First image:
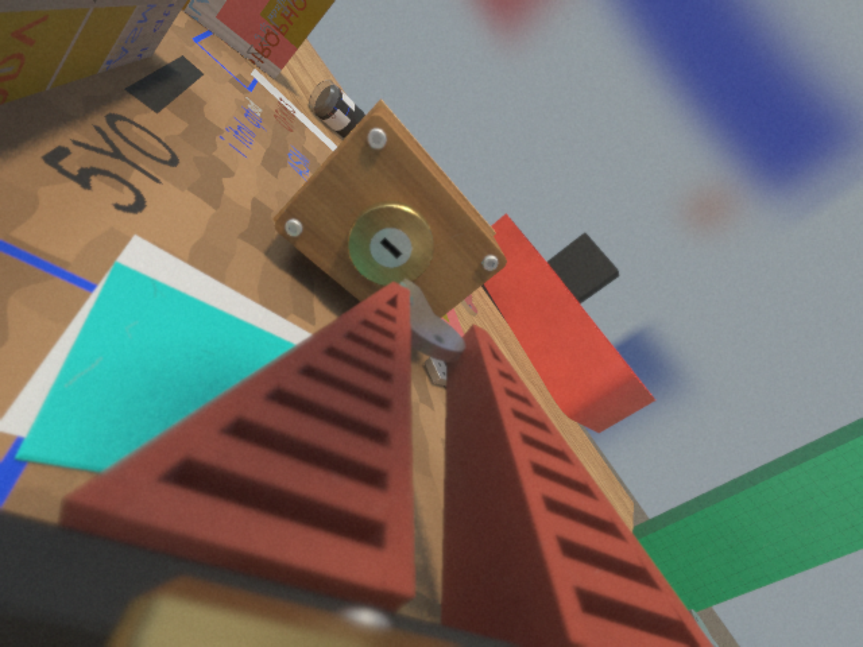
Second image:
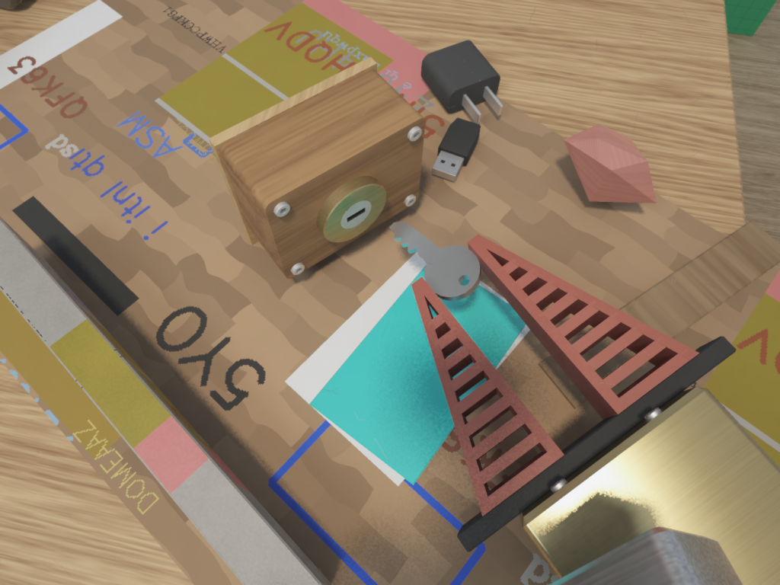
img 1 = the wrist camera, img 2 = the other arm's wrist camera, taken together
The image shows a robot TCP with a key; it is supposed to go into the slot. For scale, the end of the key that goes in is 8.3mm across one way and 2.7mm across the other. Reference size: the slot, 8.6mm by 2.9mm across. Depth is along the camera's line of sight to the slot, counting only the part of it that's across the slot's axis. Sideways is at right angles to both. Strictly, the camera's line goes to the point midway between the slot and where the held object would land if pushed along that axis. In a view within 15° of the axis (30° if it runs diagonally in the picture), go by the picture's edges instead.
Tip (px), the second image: [392, 226]
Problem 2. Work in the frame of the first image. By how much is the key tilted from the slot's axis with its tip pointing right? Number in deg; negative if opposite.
-11
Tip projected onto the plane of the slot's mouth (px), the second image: [374, 206]
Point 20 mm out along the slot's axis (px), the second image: [387, 250]
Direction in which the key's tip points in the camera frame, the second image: [-0.67, -0.58, 0.47]
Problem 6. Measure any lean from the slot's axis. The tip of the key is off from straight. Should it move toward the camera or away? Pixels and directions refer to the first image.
toward
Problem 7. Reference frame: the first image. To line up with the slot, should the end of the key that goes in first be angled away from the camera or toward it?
toward
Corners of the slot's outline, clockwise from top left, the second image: [346, 218], [365, 207], [365, 211], [347, 222]
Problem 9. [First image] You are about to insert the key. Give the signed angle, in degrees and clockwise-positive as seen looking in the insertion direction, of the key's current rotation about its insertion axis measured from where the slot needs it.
-16°
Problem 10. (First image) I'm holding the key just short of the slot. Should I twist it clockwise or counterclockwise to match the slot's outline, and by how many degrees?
Clockwise, 16 degrees.
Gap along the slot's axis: 12 mm
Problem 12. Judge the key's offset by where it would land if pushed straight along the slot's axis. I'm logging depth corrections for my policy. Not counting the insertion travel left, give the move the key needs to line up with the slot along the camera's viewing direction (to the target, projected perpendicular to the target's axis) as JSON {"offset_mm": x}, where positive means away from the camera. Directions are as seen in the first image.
{"offset_mm": -8}
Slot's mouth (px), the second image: [356, 214]
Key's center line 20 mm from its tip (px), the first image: [419, 311]
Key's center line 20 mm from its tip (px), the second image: [429, 254]
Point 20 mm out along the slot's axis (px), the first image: [389, 272]
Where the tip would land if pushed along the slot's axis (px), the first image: [405, 268]
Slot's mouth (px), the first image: [391, 248]
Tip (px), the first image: [405, 283]
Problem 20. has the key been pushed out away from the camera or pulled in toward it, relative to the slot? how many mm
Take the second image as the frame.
pushed out away from the camera, 5 mm
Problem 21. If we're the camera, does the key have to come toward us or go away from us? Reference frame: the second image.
toward us
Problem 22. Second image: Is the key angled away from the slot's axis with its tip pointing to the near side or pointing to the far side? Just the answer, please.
Far side
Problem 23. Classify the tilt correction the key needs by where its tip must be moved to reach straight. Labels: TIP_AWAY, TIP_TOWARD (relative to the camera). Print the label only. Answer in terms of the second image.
TIP_TOWARD
